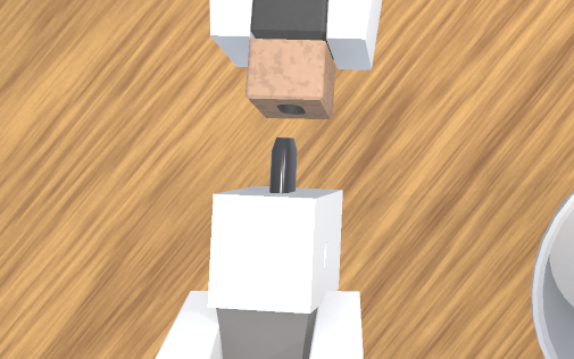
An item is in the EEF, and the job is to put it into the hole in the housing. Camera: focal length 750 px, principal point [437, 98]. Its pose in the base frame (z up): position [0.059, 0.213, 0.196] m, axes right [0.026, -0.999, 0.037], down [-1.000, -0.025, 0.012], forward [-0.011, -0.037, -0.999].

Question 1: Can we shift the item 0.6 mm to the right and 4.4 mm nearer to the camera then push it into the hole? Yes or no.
No. That move goes the wrong way. Tilt the item's rear end 10.7° nearer to the camera, pivoting on its tip. Roll it 6.6° clockwise, as seen from its rear end. Move the item 0.6 mm to the right and 4.4 mm further from the camera. Then push it straight in.
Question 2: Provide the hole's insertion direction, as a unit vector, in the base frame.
[0.97, 0.00, -0.24]
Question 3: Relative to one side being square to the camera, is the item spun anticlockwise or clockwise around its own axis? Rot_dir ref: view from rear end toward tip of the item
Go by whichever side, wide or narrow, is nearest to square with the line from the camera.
anticlockwise
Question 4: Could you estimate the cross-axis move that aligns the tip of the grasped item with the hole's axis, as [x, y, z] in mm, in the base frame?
[-1.1, 0.1, -4.3]
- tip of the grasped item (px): [285, 137]
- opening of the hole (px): [291, 109]
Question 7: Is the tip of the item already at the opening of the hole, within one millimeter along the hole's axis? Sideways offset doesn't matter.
no
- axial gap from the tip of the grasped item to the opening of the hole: 4.9 mm
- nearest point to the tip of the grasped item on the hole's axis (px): [289, 143]
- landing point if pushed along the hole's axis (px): [287, 102]
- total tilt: 10.7°
